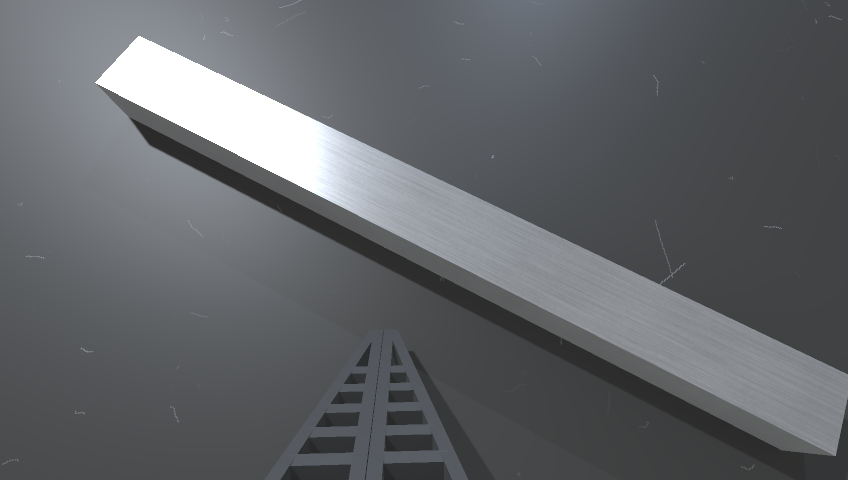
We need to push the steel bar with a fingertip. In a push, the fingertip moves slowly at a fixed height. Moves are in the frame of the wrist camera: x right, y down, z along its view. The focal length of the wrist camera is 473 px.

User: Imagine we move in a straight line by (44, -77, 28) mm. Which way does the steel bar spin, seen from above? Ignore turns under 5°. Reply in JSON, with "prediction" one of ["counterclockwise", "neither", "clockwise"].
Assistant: {"prediction": "counterclockwise"}

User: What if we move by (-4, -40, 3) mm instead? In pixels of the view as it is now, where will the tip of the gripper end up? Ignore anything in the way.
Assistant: (371, 211)
